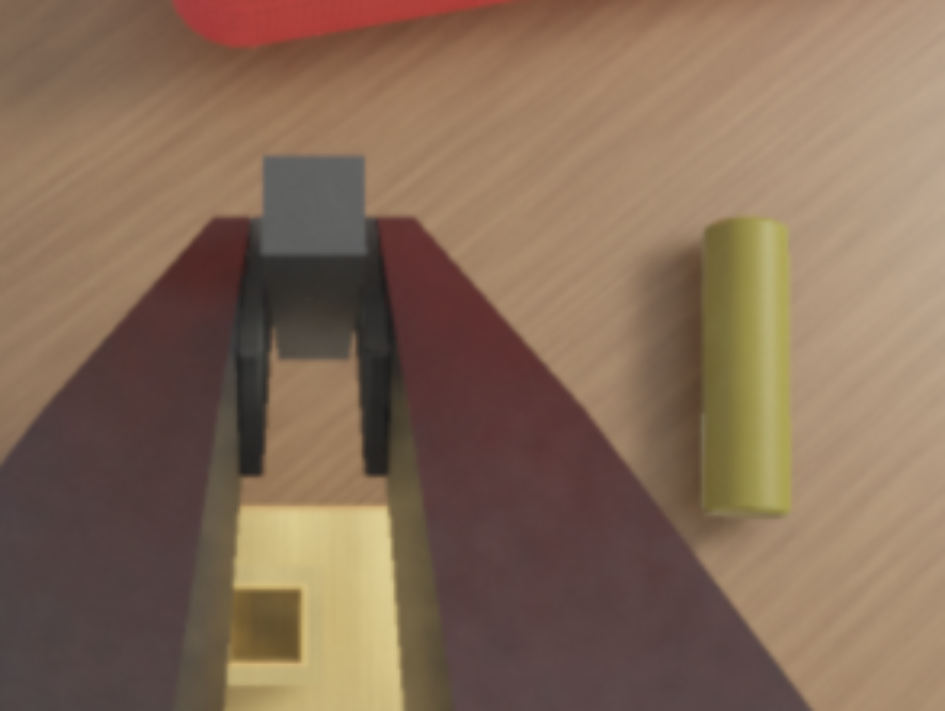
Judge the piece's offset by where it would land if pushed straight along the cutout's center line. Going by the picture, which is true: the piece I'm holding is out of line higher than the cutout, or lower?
higher
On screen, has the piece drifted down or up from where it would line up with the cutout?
Up
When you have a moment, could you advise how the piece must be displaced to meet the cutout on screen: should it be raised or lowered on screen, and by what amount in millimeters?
Lowered, 37 mm
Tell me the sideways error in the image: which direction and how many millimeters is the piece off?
Right, 6 mm
